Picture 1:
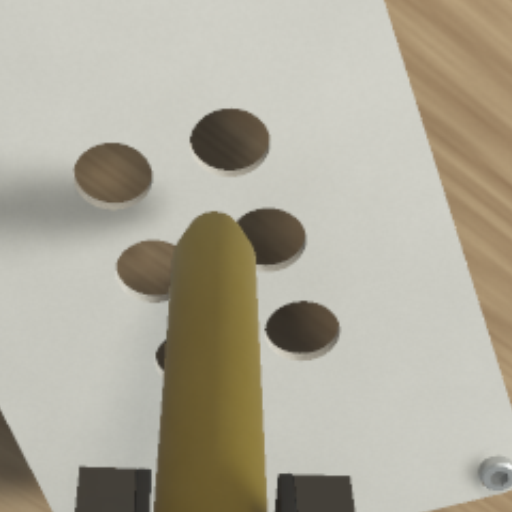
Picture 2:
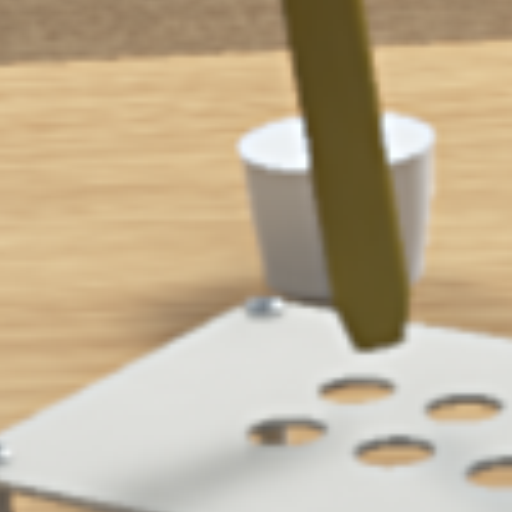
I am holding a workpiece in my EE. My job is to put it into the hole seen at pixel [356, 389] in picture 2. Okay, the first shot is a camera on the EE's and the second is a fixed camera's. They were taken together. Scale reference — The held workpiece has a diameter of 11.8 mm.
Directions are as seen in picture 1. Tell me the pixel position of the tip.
(214, 236)

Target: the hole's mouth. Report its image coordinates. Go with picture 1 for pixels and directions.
(230, 143)

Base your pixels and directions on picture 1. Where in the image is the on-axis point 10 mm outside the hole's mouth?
(231, 181)

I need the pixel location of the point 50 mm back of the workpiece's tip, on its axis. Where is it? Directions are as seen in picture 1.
(211, 462)

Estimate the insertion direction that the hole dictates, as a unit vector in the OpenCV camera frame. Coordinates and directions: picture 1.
[0.01, -0.39, 0.92]

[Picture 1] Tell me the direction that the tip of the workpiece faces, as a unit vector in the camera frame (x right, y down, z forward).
[0.03, -0.25, 0.97]

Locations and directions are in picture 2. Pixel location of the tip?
(379, 344)

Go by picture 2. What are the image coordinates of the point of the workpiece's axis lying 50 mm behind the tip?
(322, 4)

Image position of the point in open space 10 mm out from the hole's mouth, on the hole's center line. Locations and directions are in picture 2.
(352, 326)

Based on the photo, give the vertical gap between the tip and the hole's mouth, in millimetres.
10.1 mm

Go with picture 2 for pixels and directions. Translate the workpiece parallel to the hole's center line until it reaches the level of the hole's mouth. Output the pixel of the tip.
(382, 409)

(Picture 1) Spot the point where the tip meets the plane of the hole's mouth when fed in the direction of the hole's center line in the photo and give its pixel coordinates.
(213, 195)

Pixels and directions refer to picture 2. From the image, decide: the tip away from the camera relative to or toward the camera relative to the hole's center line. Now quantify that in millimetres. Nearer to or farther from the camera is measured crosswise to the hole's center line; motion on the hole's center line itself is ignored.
Toward, 9.1 mm

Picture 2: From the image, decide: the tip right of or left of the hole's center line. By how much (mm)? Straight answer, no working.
Right, 3.7 mm

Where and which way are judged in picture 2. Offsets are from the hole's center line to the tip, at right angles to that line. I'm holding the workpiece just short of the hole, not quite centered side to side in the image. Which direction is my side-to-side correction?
Leftward.

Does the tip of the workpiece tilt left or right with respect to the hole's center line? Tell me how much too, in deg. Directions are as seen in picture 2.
Right, 6 degrees

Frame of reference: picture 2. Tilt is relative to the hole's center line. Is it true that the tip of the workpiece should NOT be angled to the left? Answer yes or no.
no

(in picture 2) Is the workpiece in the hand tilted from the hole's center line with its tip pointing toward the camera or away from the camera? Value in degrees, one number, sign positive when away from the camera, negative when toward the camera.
-6

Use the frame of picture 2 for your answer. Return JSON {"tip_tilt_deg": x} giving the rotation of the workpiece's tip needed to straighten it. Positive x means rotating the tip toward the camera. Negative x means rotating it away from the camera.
{"tip_tilt_deg": -6}

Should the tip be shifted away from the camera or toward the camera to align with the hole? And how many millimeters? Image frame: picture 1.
Toward, 9.4 mm

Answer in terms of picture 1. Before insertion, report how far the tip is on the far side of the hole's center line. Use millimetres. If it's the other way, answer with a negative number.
+9.4

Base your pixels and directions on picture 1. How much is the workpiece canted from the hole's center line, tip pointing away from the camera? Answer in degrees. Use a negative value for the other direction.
+8

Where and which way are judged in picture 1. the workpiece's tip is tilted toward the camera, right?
no

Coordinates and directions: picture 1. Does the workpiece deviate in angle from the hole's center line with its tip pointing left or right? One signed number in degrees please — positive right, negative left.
+1
